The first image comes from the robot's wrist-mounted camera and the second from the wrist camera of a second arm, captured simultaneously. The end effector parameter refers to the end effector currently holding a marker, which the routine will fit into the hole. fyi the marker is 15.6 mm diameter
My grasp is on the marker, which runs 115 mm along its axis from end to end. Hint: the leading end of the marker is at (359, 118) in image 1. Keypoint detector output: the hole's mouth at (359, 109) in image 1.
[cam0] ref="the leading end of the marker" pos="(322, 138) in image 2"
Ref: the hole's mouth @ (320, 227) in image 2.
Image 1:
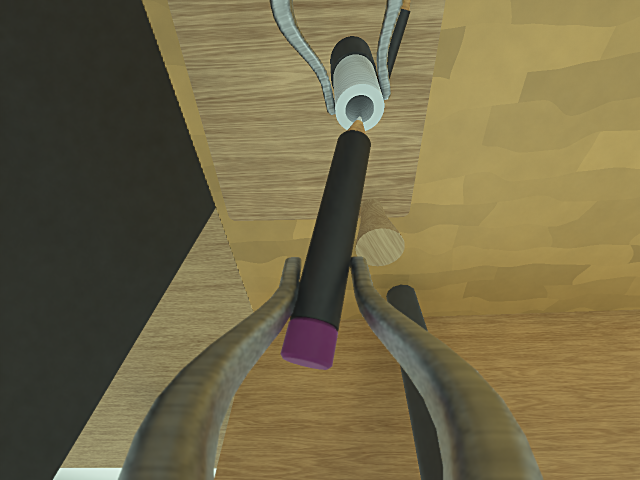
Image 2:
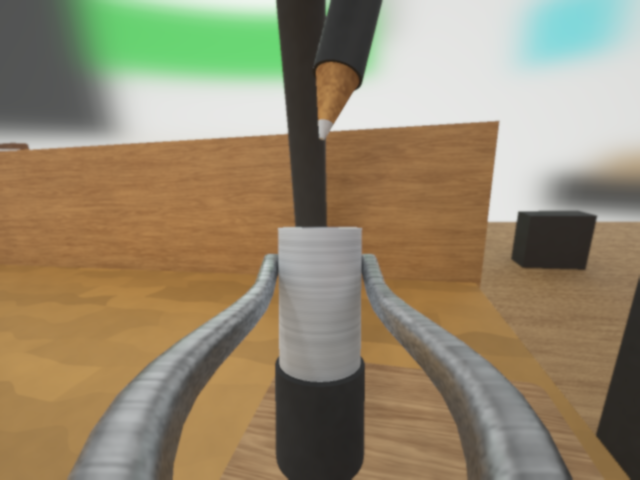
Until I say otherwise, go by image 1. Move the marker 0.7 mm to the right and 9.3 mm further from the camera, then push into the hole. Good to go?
Not yet. Tilt the marker's tail end 14 degrees to the right and 6 degrees nearer to the camera, pivoting on its leading end. Then make that move, and slide it straight in.
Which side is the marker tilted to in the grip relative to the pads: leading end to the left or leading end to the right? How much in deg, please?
Right, 12 degrees
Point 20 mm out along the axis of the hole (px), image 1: (362, 127)
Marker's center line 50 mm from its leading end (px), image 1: (342, 195)
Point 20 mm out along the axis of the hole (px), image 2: (320, 168)
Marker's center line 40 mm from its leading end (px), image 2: (353, 14)
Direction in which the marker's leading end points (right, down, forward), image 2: [-0.24, 0.97, -0.04]
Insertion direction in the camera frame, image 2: [0.00, 1.00, 0.06]
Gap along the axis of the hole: 27.1 mm
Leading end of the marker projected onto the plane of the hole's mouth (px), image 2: (322, 228)
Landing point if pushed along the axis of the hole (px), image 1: (355, 94)
